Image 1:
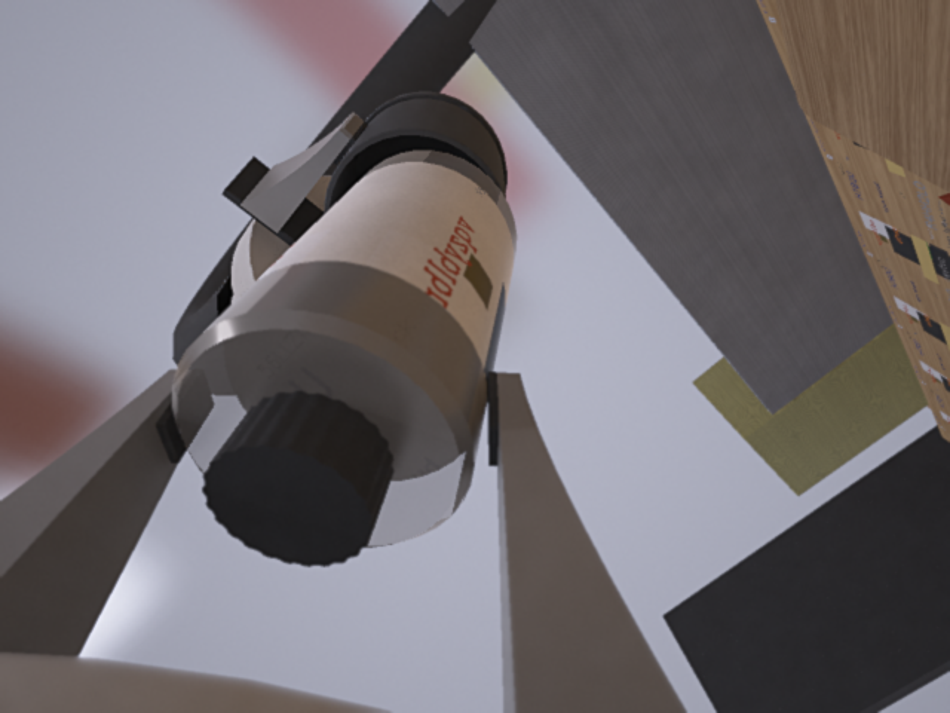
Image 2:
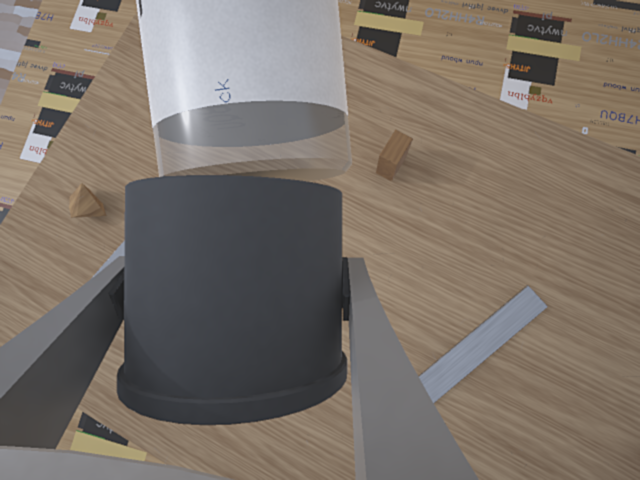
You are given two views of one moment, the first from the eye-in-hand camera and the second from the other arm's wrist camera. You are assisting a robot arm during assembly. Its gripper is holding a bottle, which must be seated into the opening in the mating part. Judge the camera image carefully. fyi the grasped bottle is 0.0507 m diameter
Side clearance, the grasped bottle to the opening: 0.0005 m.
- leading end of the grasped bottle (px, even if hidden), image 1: (432, 236)
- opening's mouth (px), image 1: (416, 225)
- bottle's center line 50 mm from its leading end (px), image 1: (388, 320)
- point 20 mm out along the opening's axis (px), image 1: (409, 252)
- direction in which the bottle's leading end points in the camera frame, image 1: [0.14, -0.55, 0.82]
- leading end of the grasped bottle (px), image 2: (260, 180)
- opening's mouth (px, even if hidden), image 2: (239, 192)
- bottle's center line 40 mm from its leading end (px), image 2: (243, 29)
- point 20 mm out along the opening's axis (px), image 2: (240, 117)
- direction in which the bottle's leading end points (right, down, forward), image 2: [0.10, 0.99, 0.08]
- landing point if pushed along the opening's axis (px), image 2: (260, 193)
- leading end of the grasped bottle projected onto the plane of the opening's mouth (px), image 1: (433, 232)
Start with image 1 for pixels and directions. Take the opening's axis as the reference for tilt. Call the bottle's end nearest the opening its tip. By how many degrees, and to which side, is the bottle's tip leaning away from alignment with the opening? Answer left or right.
7 degrees, right
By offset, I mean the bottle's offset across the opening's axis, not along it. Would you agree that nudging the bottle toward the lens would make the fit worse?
No
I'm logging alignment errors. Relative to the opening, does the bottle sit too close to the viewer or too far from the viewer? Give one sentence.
It sits too far from the viewer.
